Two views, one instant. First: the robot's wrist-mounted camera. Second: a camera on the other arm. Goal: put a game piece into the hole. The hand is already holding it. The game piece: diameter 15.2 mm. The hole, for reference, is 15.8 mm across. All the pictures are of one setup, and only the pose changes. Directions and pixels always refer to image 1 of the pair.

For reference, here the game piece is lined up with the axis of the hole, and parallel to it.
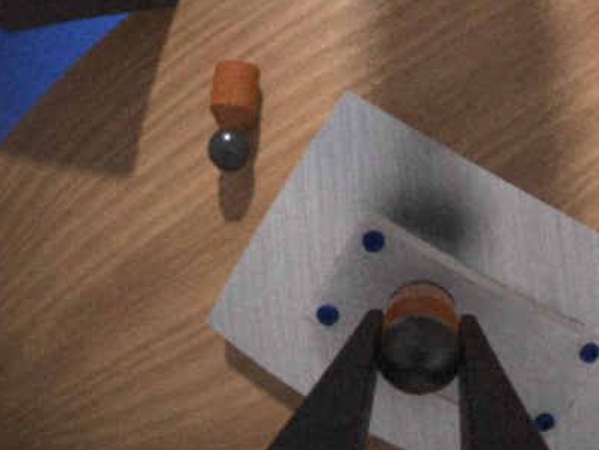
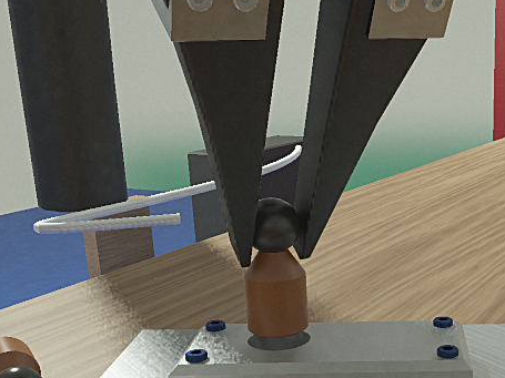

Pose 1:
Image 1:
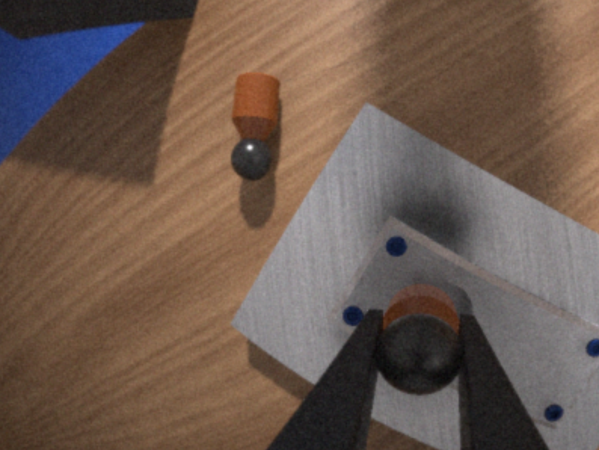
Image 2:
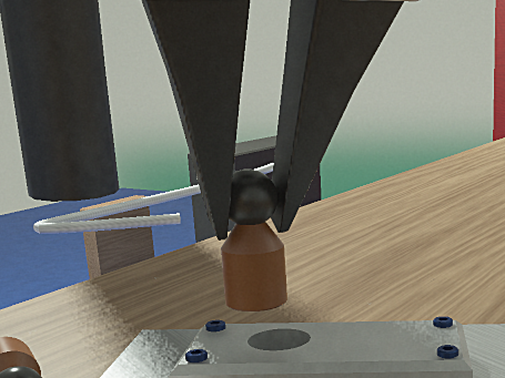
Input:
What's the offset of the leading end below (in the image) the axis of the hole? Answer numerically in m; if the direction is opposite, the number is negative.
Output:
-0.0015

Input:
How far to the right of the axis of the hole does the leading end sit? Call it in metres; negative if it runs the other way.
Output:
-0.0046

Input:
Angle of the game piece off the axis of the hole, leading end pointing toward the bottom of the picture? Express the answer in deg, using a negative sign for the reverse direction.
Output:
0.0
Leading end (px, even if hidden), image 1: [421, 316]
